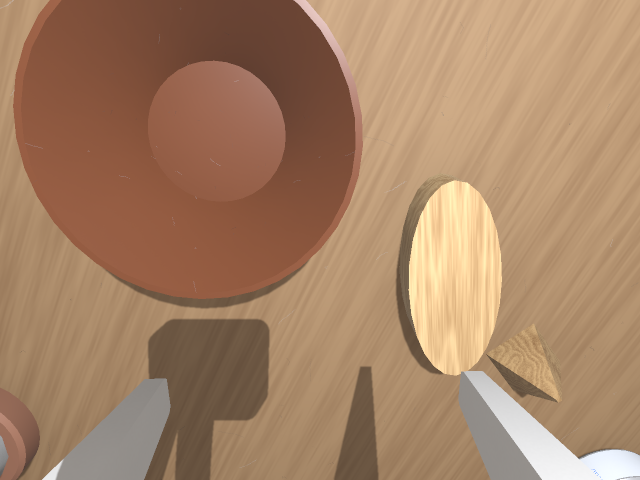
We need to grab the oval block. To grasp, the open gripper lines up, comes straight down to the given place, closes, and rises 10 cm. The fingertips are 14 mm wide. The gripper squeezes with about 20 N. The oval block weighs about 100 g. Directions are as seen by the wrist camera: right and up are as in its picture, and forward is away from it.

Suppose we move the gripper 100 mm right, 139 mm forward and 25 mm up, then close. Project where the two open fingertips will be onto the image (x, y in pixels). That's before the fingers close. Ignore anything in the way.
[393, 280] and [540, 277]

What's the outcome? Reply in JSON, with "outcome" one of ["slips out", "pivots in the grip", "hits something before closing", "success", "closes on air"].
{"outcome": "success"}
